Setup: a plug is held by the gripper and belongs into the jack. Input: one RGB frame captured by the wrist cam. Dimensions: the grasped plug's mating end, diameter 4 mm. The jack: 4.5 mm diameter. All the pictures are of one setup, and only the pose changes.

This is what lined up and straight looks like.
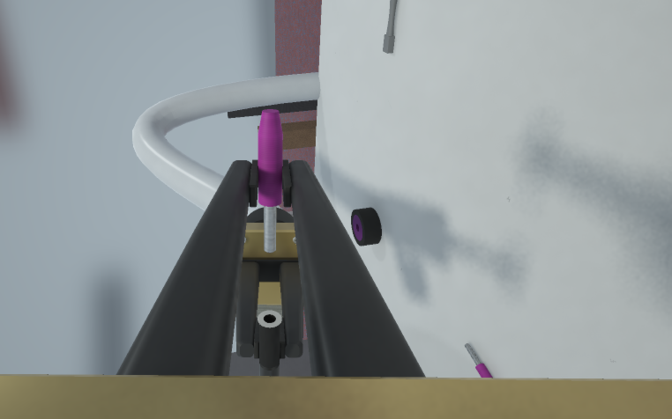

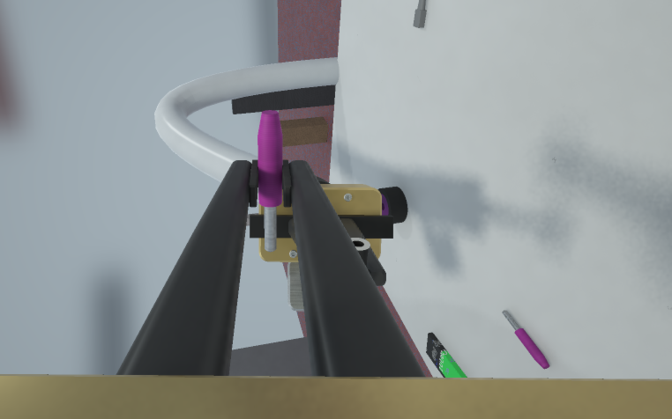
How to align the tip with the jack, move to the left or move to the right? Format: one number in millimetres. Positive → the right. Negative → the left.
30.0
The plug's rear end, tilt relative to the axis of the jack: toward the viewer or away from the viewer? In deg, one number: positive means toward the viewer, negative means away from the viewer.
2
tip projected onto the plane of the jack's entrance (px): (270, 259)
